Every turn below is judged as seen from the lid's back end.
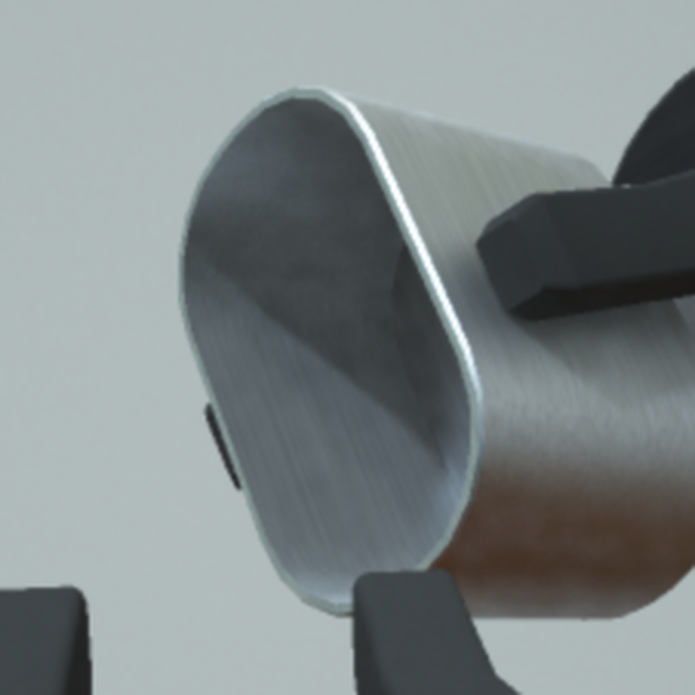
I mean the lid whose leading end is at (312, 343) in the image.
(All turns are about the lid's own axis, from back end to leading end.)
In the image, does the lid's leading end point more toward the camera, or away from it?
Toward
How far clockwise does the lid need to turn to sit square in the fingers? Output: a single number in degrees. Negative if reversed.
-11
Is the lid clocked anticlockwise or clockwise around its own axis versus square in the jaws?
Clockwise
